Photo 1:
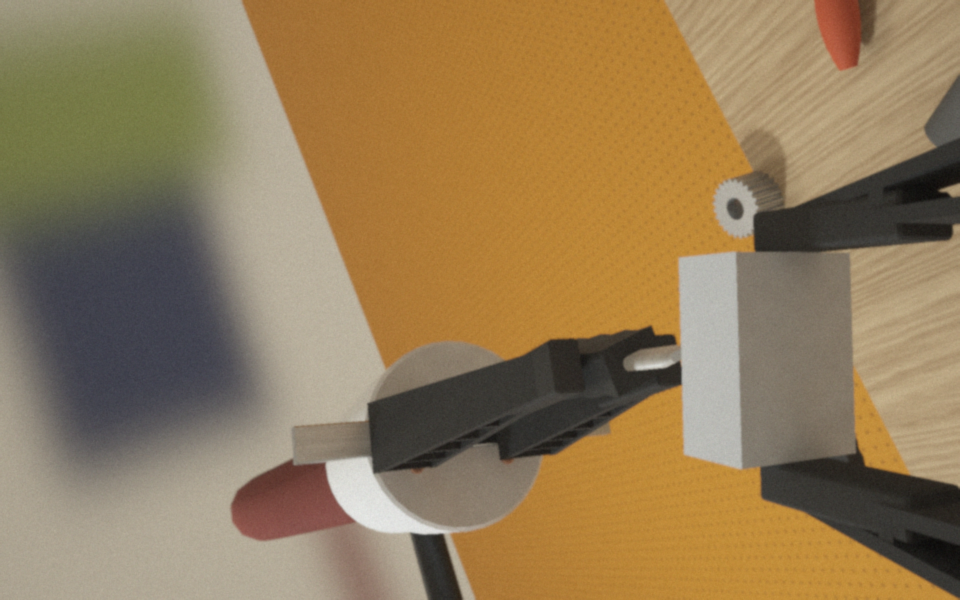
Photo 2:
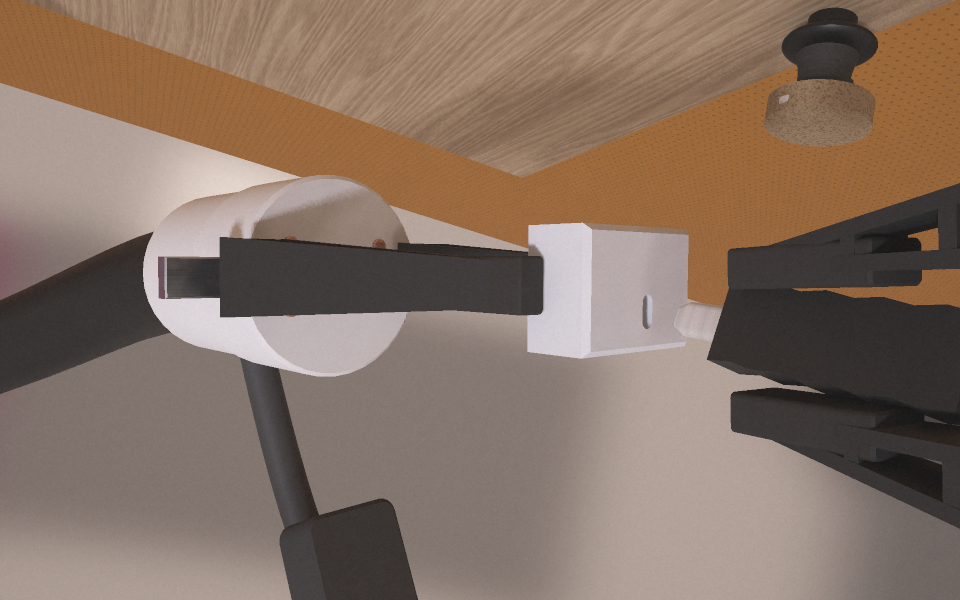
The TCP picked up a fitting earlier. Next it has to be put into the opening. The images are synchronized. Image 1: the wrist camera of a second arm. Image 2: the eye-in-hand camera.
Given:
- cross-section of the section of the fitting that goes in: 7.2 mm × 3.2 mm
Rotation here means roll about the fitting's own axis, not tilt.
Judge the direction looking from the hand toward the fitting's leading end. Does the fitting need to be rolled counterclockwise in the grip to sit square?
yes
